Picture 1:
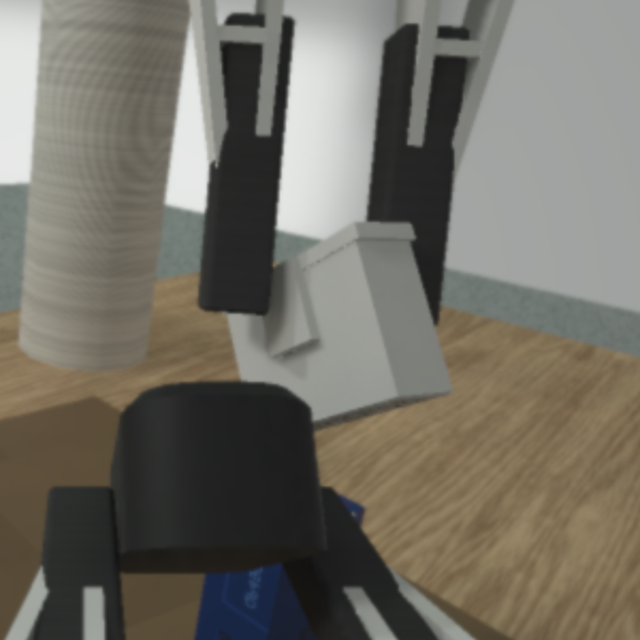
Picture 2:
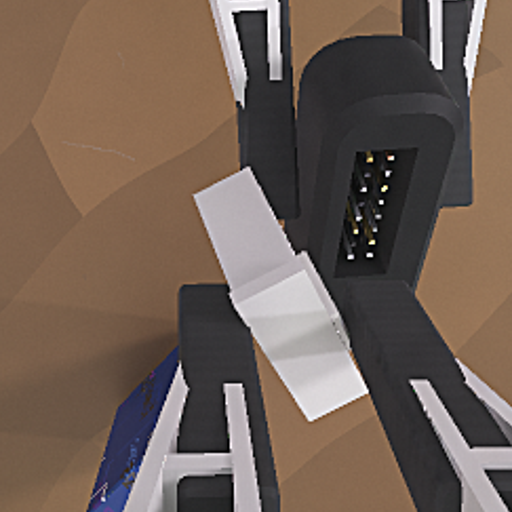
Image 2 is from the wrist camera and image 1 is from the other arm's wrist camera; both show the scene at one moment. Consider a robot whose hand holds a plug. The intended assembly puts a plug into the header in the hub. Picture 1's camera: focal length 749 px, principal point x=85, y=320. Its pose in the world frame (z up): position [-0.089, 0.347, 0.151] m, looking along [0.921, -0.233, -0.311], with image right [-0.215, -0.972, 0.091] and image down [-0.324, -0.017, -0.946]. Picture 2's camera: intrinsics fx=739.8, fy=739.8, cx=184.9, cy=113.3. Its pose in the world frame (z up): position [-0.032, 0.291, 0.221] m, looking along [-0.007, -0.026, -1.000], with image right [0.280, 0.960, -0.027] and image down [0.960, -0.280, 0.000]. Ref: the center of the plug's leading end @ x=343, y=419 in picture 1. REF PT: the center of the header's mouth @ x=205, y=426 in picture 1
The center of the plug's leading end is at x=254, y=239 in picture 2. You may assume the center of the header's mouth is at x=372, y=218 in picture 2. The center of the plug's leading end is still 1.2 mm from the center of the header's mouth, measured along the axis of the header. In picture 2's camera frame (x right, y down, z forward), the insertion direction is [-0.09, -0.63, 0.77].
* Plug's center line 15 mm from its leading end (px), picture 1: x=315, y=307
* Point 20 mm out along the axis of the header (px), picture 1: x=196, y=279
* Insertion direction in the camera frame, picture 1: [0.00, 0.93, -0.36]
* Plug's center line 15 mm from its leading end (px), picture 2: x=290, y=317
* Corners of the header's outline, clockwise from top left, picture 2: x=356, y=151, x=418, y=147, x=386, y=274, x=333, y=278
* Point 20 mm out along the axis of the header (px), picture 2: x=417, y=334
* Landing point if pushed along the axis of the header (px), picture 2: x=253, y=233
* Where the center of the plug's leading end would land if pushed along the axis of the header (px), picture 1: x=344, y=429

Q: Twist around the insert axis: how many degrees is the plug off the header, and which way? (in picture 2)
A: 23°, counterclockwise

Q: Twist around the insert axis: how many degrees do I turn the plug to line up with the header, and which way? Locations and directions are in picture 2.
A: 23°, clockwise

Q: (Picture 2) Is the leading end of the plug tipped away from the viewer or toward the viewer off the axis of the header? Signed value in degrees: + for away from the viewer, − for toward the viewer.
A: 3

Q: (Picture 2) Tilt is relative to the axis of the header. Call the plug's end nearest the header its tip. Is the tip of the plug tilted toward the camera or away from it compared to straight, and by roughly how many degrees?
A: Away from the camera, 3°

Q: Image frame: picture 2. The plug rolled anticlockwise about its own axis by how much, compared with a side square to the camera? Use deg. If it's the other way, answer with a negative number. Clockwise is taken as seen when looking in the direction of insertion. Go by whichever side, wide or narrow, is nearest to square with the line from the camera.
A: 3

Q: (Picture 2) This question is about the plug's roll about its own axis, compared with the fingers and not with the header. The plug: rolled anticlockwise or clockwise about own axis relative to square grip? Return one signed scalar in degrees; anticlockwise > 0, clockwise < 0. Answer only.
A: 23

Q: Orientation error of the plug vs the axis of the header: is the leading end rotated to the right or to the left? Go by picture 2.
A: Left

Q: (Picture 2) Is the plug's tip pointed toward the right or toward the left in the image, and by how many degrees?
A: Toward the left, 10°

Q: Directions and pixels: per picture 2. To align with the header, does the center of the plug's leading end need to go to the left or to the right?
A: Right

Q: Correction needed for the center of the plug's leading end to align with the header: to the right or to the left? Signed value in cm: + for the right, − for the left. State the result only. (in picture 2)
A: 1.75
